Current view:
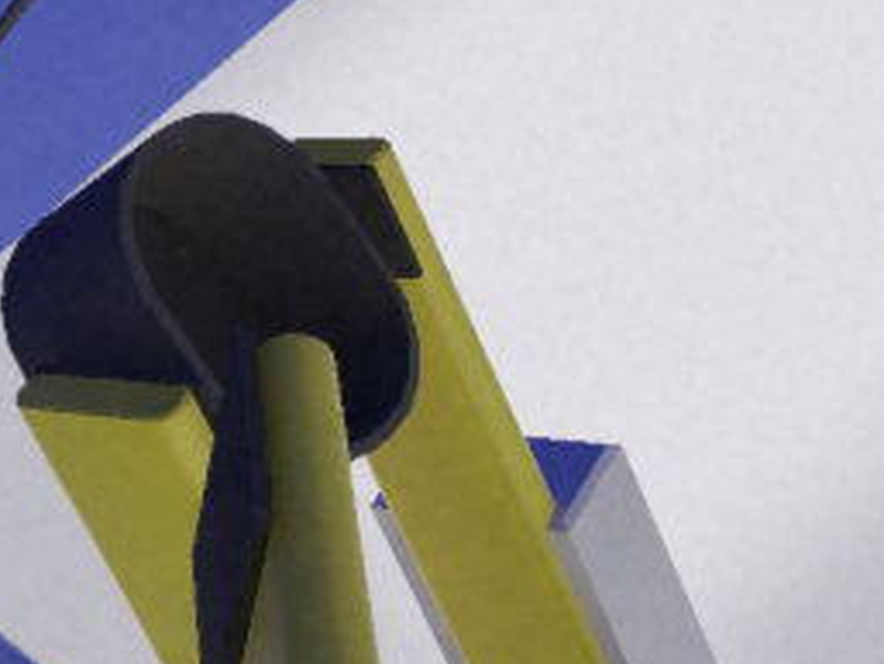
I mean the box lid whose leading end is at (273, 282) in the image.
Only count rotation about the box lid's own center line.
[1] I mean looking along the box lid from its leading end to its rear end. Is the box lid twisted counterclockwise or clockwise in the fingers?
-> Clockwise

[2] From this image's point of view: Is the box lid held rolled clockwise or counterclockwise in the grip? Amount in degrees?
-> 13° clockwise

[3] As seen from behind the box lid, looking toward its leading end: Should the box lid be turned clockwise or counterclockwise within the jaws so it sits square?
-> Clockwise

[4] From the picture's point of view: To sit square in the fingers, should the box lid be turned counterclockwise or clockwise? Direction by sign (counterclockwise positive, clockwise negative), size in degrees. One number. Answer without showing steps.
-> 13
